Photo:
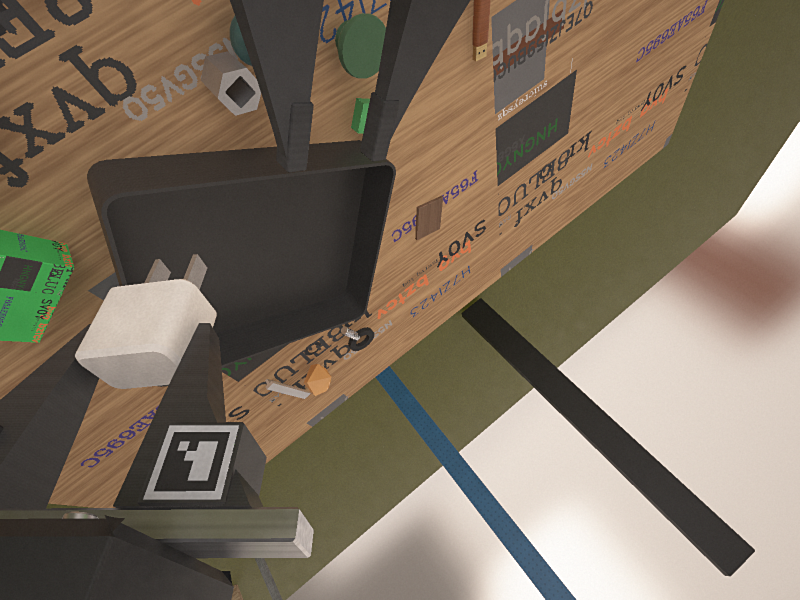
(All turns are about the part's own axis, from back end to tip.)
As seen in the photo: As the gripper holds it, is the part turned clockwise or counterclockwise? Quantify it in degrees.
8.1° counterclockwise
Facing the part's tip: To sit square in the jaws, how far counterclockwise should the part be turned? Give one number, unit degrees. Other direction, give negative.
8.1
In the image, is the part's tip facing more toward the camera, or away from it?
Away
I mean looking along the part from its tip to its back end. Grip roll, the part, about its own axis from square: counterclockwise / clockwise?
Clockwise
